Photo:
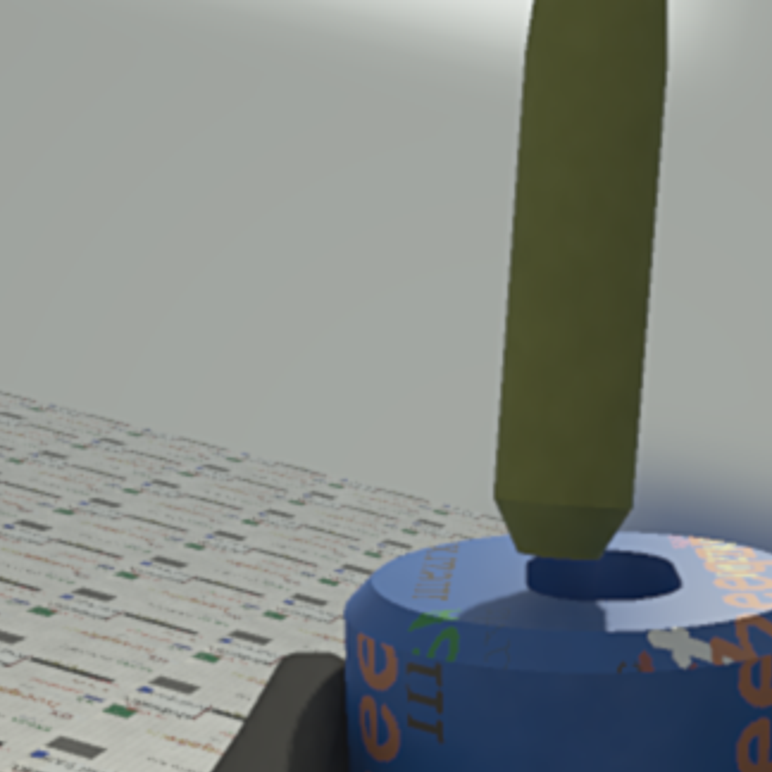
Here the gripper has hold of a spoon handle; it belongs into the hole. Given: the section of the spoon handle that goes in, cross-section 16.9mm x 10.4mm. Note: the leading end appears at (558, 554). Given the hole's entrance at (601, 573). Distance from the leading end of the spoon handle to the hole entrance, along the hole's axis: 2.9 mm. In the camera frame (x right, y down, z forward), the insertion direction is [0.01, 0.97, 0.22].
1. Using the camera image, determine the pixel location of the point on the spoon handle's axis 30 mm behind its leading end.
(588, 153)
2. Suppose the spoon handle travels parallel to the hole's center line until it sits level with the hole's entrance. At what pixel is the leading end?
(558, 591)
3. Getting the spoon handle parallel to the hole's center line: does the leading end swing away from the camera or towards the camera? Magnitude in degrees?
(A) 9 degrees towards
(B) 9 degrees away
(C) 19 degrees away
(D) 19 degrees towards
B
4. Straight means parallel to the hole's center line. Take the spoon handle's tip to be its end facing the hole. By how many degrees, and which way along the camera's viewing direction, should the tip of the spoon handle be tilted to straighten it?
9° away from the camera
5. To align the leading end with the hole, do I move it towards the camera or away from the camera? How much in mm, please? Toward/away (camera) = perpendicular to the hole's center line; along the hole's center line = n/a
Away, 6.2 mm
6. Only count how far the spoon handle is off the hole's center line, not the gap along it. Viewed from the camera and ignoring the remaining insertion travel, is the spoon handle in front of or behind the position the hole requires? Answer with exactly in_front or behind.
in_front
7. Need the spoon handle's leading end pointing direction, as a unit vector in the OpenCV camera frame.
[-0.07, 0.99, 0.08]
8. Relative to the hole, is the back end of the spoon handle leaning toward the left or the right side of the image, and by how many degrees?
Toward the right side, 4 degrees
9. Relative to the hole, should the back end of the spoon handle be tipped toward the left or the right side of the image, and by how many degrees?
Toward the left side, 4 degrees
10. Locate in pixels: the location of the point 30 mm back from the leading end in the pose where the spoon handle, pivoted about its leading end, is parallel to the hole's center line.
(557, 143)
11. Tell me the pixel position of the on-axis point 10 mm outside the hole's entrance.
(602, 450)
